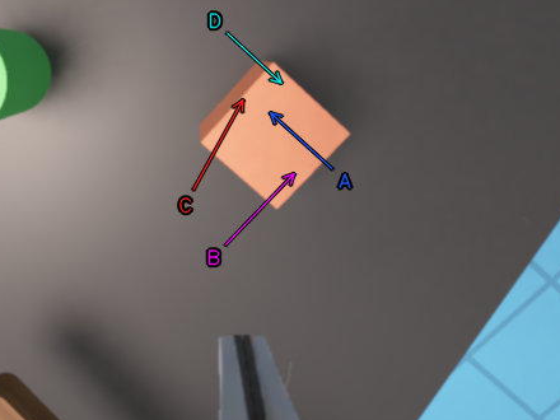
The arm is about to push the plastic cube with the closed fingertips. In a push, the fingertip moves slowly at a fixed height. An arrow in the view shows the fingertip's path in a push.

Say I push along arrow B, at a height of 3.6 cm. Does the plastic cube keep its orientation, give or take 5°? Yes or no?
No
